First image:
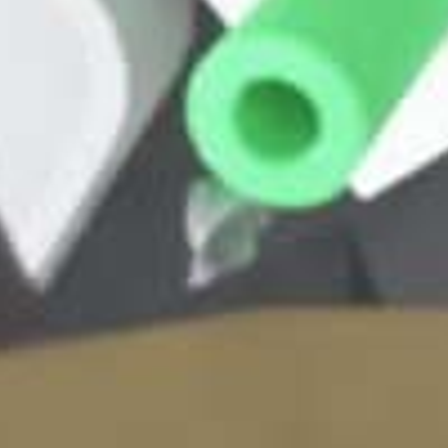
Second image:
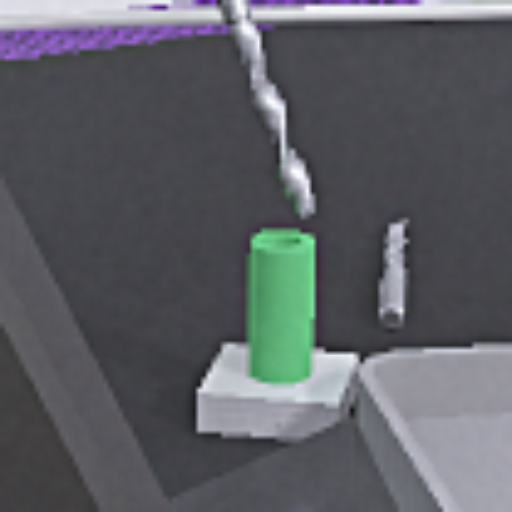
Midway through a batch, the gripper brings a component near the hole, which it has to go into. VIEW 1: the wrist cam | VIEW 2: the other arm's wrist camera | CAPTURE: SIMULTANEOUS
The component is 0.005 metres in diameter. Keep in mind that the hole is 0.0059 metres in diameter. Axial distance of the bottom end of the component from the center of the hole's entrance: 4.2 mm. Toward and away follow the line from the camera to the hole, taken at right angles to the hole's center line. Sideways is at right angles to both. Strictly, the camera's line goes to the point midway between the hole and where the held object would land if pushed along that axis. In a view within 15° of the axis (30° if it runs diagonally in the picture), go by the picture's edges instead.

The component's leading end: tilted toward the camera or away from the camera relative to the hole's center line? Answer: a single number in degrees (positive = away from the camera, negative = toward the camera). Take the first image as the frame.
+20
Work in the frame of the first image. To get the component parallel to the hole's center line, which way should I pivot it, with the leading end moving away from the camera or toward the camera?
Toward
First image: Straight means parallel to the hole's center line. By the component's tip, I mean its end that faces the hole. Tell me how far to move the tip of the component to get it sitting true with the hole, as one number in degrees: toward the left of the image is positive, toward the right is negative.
-12°
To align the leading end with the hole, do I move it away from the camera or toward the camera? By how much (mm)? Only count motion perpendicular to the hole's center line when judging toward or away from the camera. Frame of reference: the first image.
Toward, 4.0 mm
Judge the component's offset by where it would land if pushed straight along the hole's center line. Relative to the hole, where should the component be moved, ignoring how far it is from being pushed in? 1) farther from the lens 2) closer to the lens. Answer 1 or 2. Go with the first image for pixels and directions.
2
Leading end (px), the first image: (229, 204)
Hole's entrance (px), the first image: (275, 123)
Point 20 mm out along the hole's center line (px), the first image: (161, 274)
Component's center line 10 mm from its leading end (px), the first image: (233, 258)
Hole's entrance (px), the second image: (283, 239)
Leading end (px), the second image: (305, 213)
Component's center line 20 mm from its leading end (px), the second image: (267, 102)
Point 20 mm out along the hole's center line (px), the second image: (285, 124)
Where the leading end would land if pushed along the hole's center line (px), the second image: (305, 237)
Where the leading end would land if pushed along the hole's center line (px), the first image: (251, 174)
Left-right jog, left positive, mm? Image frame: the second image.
3.8 mm
